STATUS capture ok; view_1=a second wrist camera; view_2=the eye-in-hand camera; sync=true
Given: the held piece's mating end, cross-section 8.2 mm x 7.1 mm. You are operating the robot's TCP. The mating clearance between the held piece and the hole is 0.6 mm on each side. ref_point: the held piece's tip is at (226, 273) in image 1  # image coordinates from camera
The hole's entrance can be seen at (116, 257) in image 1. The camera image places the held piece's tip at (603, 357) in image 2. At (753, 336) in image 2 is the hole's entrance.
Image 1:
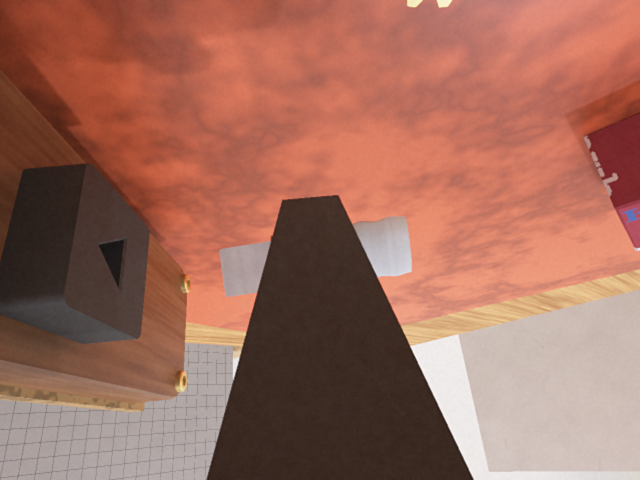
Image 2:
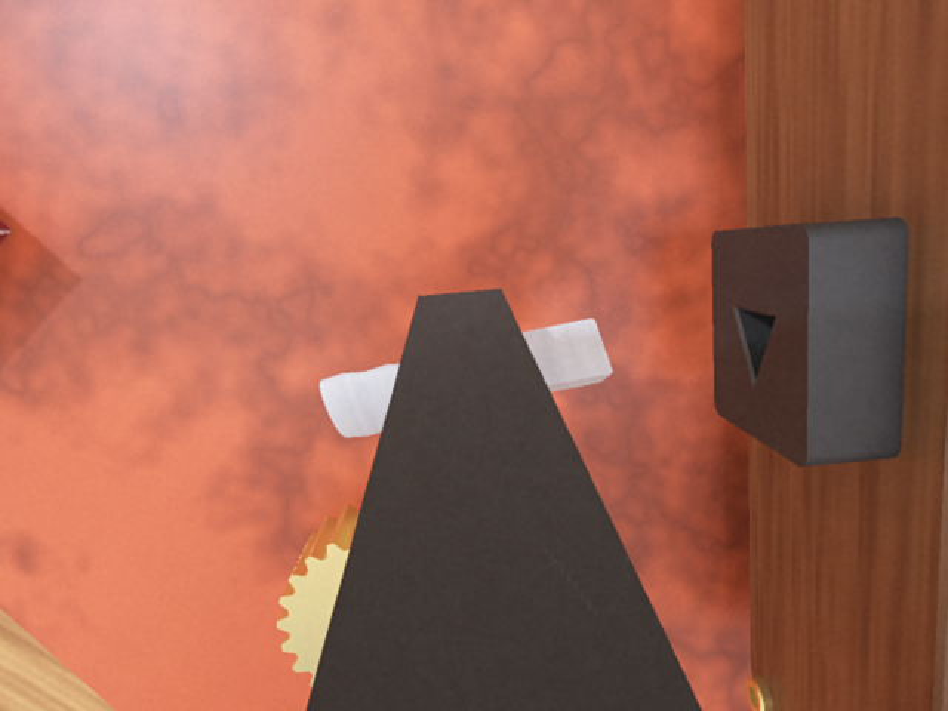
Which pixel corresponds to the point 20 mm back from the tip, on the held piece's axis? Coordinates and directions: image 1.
(338, 255)
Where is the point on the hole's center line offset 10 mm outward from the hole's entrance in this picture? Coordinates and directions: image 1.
(171, 252)
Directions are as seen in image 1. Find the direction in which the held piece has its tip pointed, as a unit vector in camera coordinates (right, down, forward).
[-0.98, 0.16, 0.08]
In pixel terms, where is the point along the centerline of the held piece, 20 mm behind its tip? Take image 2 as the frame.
(434, 390)
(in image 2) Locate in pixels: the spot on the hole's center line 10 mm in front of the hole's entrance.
(673, 343)
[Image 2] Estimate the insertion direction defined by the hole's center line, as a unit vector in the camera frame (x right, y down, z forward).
[1.00, -0.09, 0.01]
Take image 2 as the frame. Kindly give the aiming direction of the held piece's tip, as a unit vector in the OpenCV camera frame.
[0.98, -0.19, -0.03]
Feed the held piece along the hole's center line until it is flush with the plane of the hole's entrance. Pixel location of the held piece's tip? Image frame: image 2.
(772, 342)
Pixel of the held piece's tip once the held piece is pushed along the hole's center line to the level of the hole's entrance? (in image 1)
(113, 283)
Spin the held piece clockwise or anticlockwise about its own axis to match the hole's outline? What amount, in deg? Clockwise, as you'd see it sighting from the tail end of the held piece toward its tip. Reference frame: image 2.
40° anticlockwise
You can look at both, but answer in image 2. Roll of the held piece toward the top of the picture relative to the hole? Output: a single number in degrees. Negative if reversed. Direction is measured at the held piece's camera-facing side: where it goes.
-40
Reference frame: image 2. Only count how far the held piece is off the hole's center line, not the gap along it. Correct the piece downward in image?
No
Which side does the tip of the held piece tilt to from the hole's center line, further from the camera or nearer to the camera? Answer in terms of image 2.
nearer
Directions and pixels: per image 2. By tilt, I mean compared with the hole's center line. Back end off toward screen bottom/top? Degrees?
Toward screen bottom, 6°
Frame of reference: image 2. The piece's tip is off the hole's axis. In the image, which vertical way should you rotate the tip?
Down
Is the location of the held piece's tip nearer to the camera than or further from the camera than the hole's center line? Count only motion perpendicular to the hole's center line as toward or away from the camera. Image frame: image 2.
nearer
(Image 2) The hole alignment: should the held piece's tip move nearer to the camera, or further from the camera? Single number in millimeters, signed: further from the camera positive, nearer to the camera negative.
4.8
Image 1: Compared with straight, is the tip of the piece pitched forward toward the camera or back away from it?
The tip is pitched back away from the camera.
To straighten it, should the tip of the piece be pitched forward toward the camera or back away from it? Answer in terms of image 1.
The tip should be pitched forward toward the camera.
